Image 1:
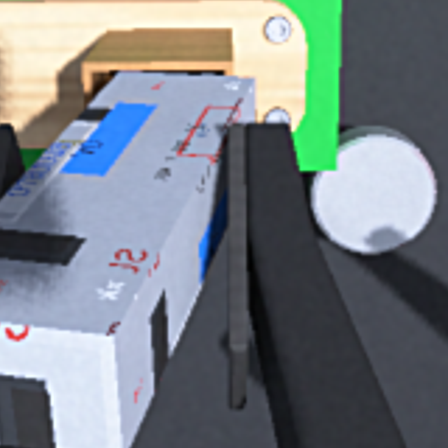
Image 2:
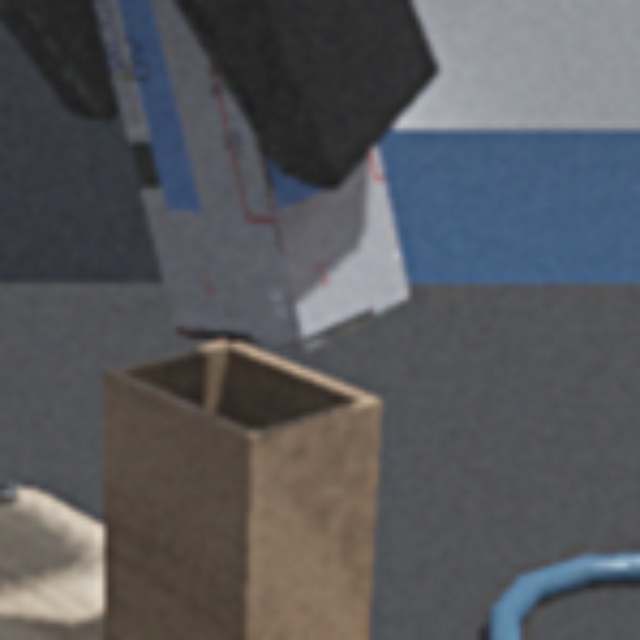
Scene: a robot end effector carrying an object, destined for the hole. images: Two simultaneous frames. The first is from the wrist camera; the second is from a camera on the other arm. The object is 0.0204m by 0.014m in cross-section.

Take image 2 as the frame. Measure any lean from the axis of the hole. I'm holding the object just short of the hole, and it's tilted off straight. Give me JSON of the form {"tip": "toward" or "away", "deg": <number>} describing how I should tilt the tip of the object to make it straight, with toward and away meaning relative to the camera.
{"tip": "away", "deg": 4}

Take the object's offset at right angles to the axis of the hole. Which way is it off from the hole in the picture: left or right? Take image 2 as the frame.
Right

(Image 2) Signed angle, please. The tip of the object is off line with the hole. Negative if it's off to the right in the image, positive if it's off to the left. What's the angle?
-15°

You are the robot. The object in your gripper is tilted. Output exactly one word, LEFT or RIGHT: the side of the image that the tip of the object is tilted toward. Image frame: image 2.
RIGHT

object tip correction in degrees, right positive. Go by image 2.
-15

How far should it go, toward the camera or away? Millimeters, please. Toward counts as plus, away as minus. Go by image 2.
-2.5 mm

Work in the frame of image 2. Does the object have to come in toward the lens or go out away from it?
out
